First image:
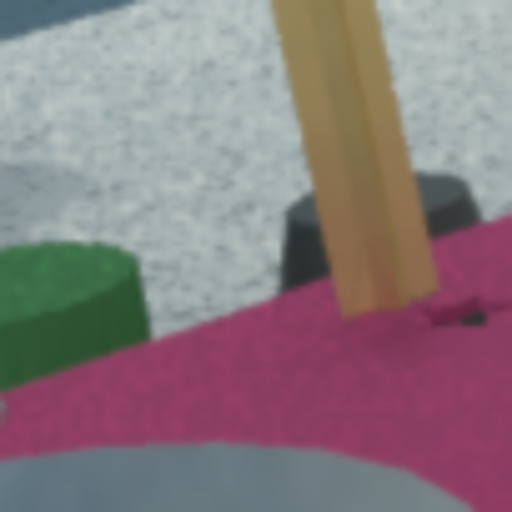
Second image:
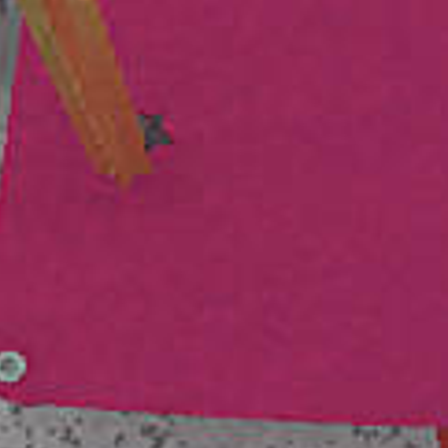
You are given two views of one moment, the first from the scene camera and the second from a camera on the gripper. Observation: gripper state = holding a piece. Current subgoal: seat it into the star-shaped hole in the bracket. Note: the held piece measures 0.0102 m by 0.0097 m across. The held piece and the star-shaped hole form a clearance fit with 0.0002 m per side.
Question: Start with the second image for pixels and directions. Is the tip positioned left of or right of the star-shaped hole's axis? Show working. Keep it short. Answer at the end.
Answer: Tip at (125, 162), star-shaped hole at (144, 131)
Gap along the axis ≈ 2.9 mm
Pushed straight in, it lands at (125, 169)
Its miss has a component of 23.3 px left
Scale that way ≈ 5.76 px/mm
Offset = 23.3 / 5.76 = 4.0 mm
Final answer: left

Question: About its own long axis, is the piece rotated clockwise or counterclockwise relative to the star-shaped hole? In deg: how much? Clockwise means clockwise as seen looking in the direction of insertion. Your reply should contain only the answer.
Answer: counterclockwise, 1°

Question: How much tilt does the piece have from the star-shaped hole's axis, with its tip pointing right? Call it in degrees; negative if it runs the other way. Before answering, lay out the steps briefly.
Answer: Tip at (125, 162)
50 mm back along its center line: (72, 30)
If it were straight, that would be at (105, 30)
The difference has a component of 33.1 px left
At about 7.3 px/mm, that's 33.1 / 7.3 = 4.5 mm
Its rear end leans asin(4.5 / 50) = 5° that way, so its tip points right
Final answer: 5

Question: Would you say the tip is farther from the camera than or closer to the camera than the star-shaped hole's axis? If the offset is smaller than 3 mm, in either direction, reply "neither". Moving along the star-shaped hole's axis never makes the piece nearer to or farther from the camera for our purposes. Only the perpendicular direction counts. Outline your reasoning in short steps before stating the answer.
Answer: The second image: tip at (125, 162), star-shaped hole at (144, 131)
The first image: tip at (386, 304), star-shaped hole at (463, 313)
Let g be the gap along the axis, d the offset away from the second image's camera, and s the offset to the right in the second image
s ≈ -4.0 mm
In the second image it looks -4.9 mm out along the axis: 0.38 g + 0.92 d + 0.02 s = -4.9
In the first image it looks 2.2 mm out along the axis: 0.95 g + 0.22 d - 0.21 s = 2.2
Solving: g = 2.9 mm, d = -6.4 mm
Final answer: closer
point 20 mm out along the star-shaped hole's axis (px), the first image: (433, 126)
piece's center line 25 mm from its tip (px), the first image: (332, 63)
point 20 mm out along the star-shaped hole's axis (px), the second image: (139, 84)
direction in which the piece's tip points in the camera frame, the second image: [-0.03, 0.41, 0.91]
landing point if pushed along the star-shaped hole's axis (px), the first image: (391, 331)

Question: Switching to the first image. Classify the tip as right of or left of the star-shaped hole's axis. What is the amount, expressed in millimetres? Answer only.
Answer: left, 7.4 mm

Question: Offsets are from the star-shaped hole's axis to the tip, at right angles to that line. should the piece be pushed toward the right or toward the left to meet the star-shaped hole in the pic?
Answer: toward the right
